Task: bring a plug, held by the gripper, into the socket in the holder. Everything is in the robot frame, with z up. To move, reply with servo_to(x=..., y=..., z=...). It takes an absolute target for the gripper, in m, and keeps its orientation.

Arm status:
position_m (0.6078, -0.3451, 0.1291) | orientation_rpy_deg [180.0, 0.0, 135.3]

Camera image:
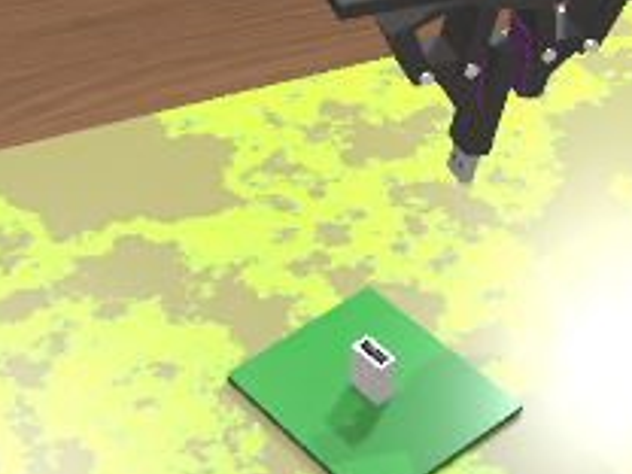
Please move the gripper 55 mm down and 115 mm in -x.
servo_to(x=0.4928, y=-0.3451, z=0.0741)

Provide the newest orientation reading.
[180.0, 0.0, 135.3]
